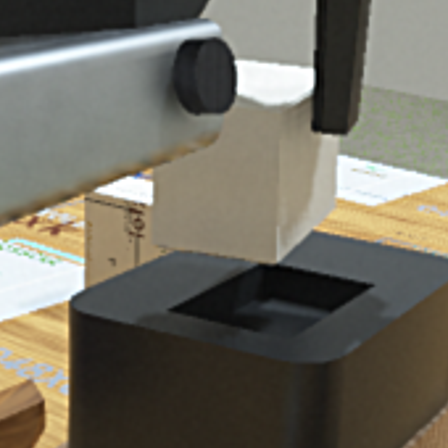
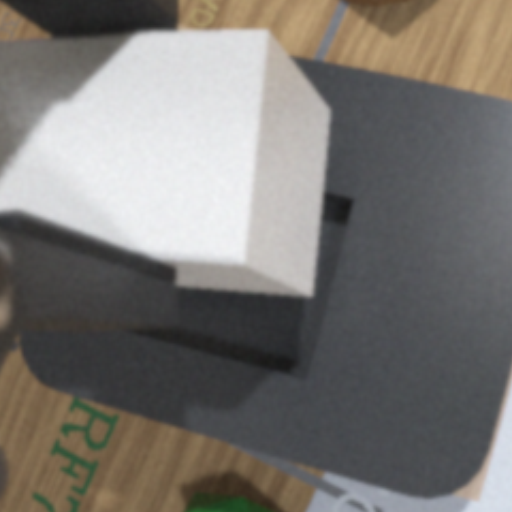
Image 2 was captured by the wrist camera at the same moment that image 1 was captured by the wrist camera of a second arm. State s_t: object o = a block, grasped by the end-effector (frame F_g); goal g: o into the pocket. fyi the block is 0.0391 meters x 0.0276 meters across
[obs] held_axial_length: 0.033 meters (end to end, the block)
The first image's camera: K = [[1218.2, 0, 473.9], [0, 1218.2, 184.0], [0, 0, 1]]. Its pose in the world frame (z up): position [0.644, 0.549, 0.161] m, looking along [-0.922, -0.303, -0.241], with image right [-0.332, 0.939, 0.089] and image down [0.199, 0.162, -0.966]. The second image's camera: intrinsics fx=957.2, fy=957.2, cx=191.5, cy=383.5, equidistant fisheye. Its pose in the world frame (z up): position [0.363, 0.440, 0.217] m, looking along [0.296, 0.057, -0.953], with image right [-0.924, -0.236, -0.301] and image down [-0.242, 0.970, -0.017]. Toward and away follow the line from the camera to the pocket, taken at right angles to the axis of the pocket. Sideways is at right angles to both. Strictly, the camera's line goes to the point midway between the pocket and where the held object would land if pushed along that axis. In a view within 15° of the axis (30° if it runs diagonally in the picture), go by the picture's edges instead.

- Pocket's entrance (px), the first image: (276,297)
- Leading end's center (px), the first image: (249,228)
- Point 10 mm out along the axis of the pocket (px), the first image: (278,254)
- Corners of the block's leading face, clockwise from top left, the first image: (156,247), (228,196), (332,211), (274,265)
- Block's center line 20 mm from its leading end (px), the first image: (251,142)
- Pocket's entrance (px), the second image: (210,259)
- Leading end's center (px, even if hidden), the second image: (196,196)
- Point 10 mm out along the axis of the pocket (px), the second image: (191,250)
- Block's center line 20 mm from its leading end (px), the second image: (142,165)
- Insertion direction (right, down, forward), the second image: [0.30, 0.02, 0.95]
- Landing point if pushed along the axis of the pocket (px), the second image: (222,214)
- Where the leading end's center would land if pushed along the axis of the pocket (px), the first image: (246,290)

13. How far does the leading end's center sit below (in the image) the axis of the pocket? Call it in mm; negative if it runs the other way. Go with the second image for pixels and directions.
-7.4

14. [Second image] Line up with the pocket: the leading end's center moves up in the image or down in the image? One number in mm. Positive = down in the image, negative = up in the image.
7.4

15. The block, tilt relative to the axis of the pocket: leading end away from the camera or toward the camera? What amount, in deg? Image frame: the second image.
3° toward

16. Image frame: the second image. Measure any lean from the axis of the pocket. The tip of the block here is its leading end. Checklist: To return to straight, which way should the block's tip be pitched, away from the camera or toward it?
The tip should be pitched 3° away from the camera.

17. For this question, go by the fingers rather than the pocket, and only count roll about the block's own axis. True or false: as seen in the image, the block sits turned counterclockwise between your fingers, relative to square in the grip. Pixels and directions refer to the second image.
False

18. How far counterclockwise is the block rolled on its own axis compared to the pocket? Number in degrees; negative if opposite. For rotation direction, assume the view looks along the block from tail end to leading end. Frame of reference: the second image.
9
